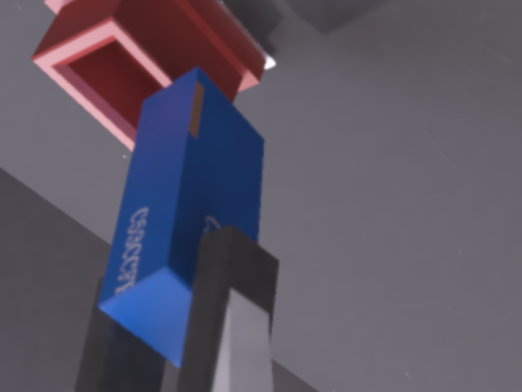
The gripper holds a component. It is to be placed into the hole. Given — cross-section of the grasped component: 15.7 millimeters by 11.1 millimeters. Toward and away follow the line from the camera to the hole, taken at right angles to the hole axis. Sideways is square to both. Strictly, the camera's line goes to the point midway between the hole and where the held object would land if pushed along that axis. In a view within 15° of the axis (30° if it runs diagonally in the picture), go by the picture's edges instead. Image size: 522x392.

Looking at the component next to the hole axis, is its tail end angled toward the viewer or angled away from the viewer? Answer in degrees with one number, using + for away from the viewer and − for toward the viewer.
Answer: -16
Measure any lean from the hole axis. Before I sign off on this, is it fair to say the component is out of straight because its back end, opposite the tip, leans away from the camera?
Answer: No
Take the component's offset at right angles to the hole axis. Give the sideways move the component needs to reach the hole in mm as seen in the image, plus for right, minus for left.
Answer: -11.9 mm
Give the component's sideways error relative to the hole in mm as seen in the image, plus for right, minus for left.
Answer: +11.9 mm
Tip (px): [205, 119]
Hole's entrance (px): [128, 96]
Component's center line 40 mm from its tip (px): [183, 280]
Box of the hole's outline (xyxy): [62, 44, 191, 143]
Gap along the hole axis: 3.6 mm
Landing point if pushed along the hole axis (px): [212, 104]
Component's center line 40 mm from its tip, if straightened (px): [124, 314]
